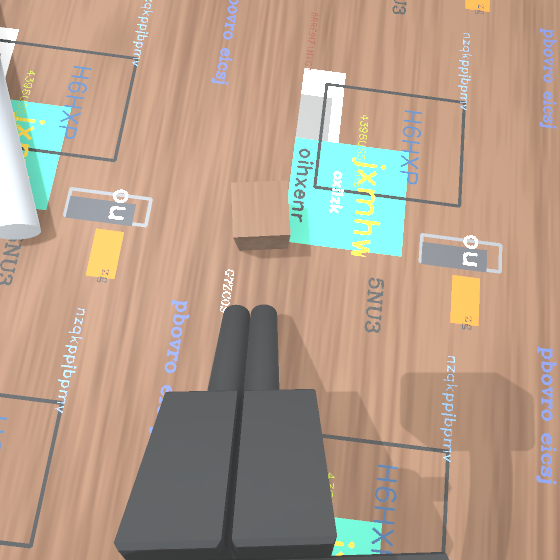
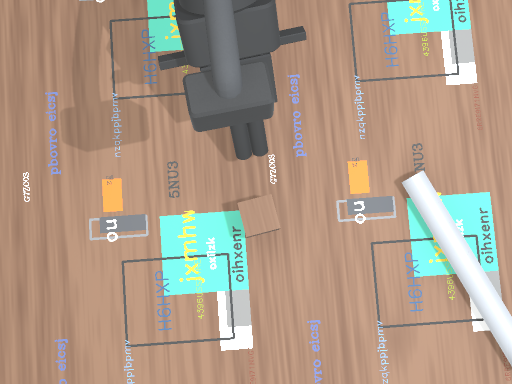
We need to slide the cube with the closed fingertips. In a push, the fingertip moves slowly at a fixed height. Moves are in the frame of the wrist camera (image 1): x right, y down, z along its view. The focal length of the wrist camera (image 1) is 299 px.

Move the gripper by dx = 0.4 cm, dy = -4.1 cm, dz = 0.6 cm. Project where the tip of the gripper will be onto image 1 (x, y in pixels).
(261, 233)

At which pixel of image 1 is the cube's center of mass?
(261, 218)

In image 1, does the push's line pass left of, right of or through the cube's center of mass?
Through it

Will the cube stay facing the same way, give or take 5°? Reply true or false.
true
